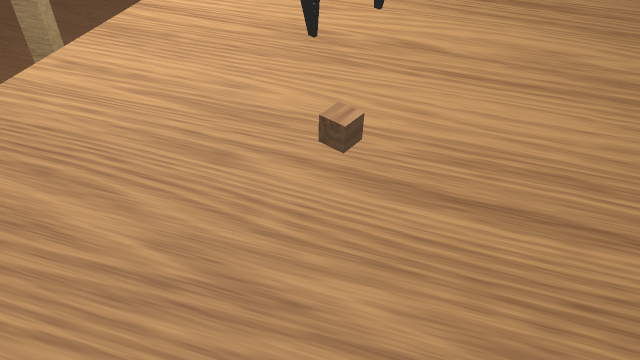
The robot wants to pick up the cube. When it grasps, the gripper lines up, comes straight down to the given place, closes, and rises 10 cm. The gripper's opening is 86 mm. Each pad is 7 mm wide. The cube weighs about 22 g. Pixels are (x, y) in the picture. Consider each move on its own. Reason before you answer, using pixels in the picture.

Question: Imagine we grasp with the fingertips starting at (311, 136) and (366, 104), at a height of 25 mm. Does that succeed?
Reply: Way in: clear.
The fingers overlap it by 8 mm from their tips.
Width at the pads: 33 mm
Once gripped, the pads press on it head-on.
Weight: about 22 g
Center of mass: (341, 127), 2 mm horizontally from the middle of where it's gripped
The pads can hold that.
Answer: Yes.

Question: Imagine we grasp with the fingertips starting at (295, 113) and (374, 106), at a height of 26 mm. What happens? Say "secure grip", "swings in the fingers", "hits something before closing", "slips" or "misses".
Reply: Way in: clear.
The fingers overlap it by 7 mm from their tips.
They meet a corner or a slope.
That's too steep for friction to hold.
Answer: slips

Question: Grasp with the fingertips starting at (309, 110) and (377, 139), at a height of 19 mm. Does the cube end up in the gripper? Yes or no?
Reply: Way in: clear.
The fingers overlap it by 14 mm from their tips.
Width at the pads: 33 mm
Once gripped, the pads press on it head-on.
Weight: about 22 g
Center of mass: (341, 127), 2 mm horizontally from the middle of where it's gripped
The pads can hold that.
Answer: Yes

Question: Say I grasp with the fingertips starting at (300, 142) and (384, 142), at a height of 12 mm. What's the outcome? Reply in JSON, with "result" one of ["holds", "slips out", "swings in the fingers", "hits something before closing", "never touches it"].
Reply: Way in: clear.
The fingers overlap it by 21 mm from their tips.
They meet a corner or a slope.
That's too steep for friction to hold.
Answer: {"result": "slips out"}

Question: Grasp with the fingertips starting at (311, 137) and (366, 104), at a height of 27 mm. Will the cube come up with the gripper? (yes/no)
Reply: Way in: clear.
The fingers overlap it by 6 mm from their tips.
Width at the pads: 33 mm
Once gripped, the pads press on it head-on.
Weight: about 22 g
Center of mass: (341, 127), 1 mm horizontally from the middle of where it's gripped
The pads can hold that.
Answer: yes

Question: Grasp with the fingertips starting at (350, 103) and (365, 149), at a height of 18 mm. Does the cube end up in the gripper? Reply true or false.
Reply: Way in: clear.
The fingers overlap it by 15 mm from their tips.
They meet a corner or a slope.
That's too steep for friction to hold.
Answer: false
